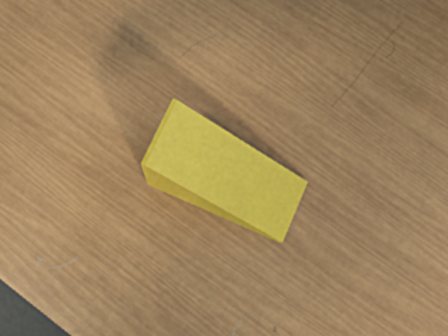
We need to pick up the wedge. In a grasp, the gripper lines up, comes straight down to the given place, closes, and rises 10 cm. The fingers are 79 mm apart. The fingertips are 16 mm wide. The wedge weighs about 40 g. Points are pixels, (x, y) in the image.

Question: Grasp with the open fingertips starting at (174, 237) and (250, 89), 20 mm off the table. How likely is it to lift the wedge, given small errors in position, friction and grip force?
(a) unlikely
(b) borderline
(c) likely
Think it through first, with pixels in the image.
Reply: Way in: clear.
The fingers overlap it by 7 mm from their tips.
Width at the pads: 32 mm
Once gripped, the pads press on it head-on.
Weight: about 40 g
Center of mass: (209, 169), 1 mm horizontally from the middle of where it's gripped
The pads can hold that.
Answer: c
